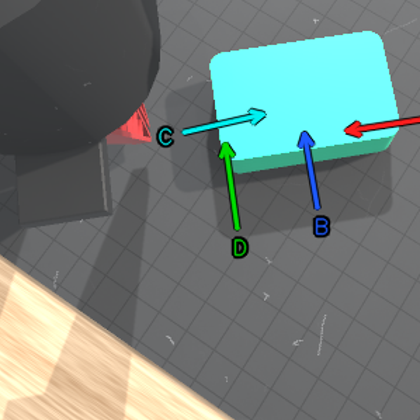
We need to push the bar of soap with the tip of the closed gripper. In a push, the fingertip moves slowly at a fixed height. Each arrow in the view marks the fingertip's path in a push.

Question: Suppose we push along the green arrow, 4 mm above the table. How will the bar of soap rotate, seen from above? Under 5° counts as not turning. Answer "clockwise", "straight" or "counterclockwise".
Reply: clockwise
